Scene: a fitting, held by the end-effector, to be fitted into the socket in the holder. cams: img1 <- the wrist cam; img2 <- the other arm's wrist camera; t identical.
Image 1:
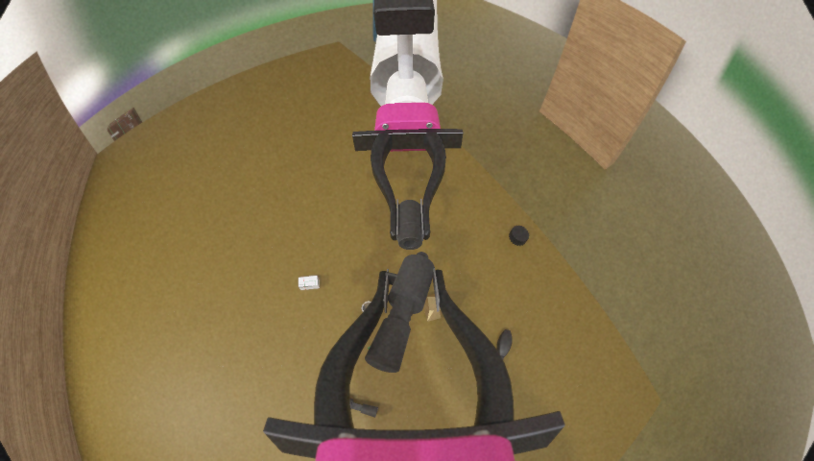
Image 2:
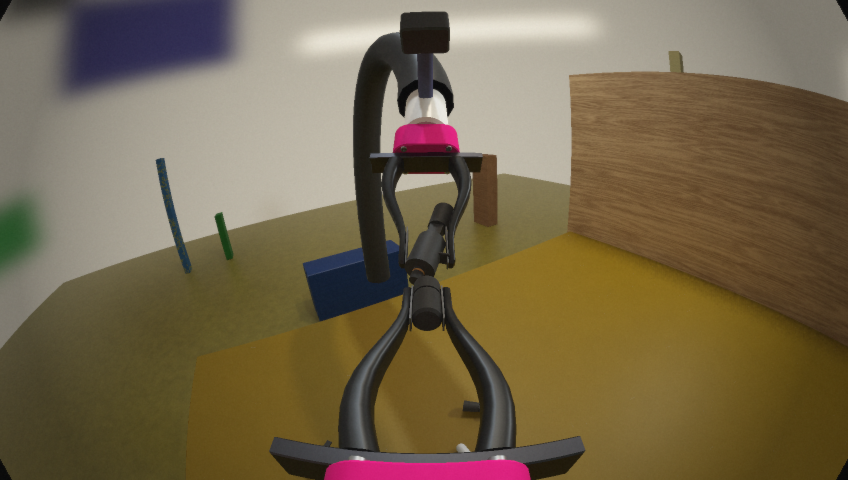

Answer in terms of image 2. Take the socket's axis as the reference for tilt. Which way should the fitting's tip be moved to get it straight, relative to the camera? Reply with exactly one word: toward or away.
toward

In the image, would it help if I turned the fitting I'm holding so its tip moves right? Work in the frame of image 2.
Yes

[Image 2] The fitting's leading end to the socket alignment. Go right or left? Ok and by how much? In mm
right, 6.5 mm

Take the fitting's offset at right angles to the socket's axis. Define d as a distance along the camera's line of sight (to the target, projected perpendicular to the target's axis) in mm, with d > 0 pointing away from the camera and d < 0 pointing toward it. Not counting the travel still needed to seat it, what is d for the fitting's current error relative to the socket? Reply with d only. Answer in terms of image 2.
1.6
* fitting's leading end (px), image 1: (422, 256)
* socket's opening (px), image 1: (410, 244)
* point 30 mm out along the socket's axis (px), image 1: (411, 293)
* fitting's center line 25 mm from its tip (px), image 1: (410, 289)
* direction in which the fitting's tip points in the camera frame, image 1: [0.28, -0.60, 0.75]
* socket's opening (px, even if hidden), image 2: (426, 286)
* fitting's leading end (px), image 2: (414, 281)
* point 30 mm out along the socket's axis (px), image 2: (426, 259)
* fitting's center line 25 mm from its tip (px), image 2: (427, 251)
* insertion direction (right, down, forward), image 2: [-0.01, 0.40, -0.91]
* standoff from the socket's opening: 7.4 mm
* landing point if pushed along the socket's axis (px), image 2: (414, 288)
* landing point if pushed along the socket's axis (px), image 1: (421, 245)

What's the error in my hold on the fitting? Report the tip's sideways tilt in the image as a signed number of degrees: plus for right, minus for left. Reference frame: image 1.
16.2°

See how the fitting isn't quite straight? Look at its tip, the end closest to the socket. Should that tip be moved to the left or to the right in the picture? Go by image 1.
Left

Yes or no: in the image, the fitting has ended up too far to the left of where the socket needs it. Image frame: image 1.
No

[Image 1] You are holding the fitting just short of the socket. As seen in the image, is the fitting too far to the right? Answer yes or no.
Yes
